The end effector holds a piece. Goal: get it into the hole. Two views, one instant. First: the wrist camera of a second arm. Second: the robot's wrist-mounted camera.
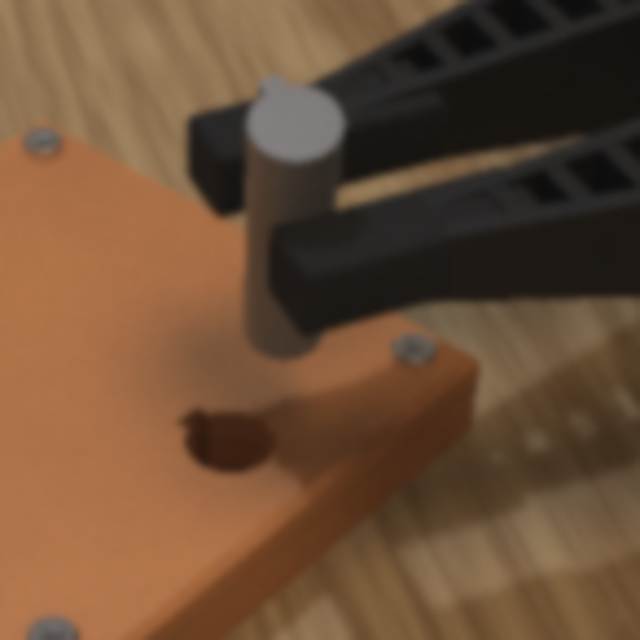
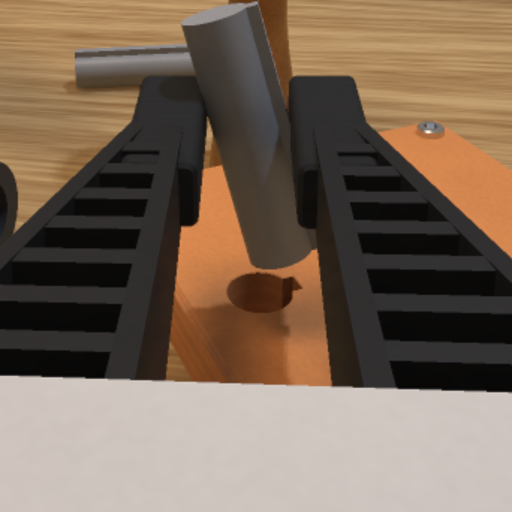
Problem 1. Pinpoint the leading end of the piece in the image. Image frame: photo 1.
[284, 325]

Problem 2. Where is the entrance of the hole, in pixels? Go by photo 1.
[230, 440]

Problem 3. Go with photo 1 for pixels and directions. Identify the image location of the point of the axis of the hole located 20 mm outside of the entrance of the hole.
[233, 299]

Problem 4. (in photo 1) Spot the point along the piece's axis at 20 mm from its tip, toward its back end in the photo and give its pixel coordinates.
[290, 214]

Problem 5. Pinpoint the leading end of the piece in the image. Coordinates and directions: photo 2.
[280, 252]

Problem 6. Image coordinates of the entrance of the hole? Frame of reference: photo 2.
[259, 291]

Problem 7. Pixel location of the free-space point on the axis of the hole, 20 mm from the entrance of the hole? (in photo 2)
[260, 173]

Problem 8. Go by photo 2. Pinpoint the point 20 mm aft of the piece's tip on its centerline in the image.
[242, 117]

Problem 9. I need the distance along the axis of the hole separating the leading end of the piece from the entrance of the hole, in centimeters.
1.2

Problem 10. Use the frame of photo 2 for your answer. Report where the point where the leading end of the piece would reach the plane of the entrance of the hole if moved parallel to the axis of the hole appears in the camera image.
[279, 323]

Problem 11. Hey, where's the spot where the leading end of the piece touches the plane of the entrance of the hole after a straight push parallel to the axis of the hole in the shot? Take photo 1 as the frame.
[280, 407]

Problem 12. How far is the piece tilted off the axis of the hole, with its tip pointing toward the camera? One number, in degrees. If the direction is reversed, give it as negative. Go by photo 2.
7

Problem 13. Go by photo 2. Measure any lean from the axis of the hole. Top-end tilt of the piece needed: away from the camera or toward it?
The top end needs tilting 7° toward the camera.

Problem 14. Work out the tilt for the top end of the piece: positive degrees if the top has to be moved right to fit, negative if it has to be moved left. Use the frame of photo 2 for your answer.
+15°

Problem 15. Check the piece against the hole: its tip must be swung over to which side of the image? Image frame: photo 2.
Left

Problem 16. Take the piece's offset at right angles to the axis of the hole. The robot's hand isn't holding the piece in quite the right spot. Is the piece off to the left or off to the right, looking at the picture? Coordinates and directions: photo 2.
It's off to the right.

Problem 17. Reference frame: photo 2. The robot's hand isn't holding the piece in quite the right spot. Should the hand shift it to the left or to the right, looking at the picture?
It should shift it to the left.

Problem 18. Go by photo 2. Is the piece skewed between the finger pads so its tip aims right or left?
Right

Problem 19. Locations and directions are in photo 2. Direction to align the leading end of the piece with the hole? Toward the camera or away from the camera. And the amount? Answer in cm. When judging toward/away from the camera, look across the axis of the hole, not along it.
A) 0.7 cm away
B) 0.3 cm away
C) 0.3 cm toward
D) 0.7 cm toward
A

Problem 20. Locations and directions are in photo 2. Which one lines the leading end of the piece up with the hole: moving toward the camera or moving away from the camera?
Away

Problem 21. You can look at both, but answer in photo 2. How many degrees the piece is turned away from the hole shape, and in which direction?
25° clockwise

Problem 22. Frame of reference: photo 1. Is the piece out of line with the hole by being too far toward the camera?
No
